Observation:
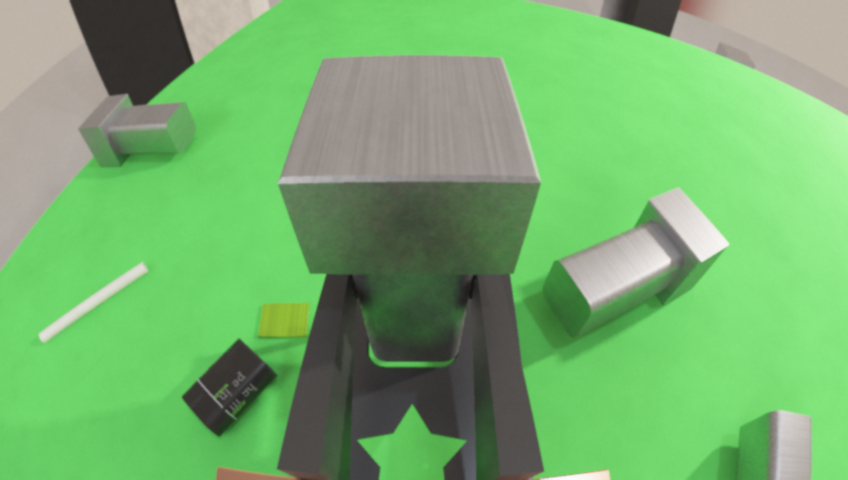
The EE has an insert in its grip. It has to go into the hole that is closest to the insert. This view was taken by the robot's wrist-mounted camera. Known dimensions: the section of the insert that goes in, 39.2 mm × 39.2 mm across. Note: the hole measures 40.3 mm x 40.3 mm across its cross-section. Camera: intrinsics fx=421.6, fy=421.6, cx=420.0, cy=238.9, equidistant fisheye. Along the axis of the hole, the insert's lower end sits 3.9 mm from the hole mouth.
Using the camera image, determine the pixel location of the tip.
[415, 322]
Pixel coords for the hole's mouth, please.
[412, 326]
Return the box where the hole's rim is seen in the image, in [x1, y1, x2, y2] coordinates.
[367, 289, 457, 365]
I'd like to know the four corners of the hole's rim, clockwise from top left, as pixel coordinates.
[372, 289], [453, 289], [457, 365], [367, 365]
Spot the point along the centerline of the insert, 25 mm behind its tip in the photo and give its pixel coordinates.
[414, 295]
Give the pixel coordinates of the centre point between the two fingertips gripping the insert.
[413, 240]
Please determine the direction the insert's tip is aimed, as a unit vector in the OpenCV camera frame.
[0.00, 0.62, 0.79]
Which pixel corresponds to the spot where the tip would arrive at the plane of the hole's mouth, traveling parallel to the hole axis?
[415, 326]
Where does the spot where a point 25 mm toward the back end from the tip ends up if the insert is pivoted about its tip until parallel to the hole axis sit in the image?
[414, 295]
